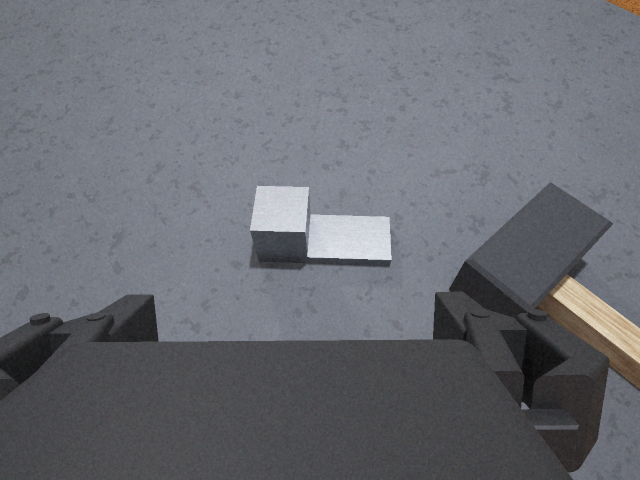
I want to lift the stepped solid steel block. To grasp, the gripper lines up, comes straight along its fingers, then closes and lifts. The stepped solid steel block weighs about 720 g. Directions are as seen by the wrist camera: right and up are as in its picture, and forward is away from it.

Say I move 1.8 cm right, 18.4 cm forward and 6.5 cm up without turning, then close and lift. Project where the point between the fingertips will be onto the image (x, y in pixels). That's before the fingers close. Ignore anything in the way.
[332, 188]

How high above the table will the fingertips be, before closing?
3.8 cm

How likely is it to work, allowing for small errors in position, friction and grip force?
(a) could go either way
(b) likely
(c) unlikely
c

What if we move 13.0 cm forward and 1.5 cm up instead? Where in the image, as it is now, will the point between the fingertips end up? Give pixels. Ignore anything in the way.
[306, 258]

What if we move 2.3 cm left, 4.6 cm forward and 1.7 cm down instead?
[247, 340]

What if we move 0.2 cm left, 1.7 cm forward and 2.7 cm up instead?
[291, 238]

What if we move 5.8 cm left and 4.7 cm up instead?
[117, 177]

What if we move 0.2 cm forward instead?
[295, 317]

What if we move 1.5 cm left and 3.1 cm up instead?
[249, 224]

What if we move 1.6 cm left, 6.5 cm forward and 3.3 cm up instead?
[269, 226]

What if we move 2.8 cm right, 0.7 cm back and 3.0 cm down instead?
[384, 419]
